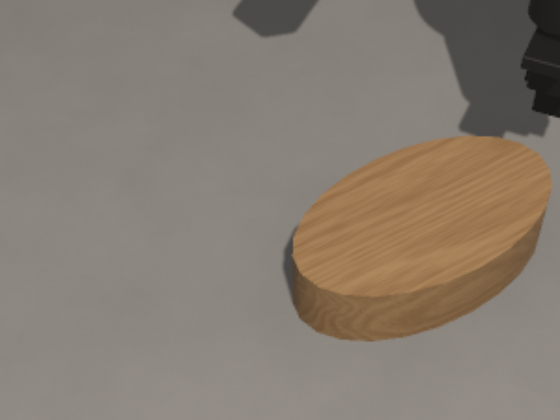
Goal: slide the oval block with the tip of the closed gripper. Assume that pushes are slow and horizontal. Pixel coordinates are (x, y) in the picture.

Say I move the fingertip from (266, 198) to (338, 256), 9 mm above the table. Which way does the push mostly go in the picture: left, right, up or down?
right

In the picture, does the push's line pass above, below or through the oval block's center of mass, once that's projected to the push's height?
Below it

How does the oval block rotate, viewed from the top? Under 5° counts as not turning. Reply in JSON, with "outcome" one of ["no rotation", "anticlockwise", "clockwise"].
{"outcome": "anticlockwise"}
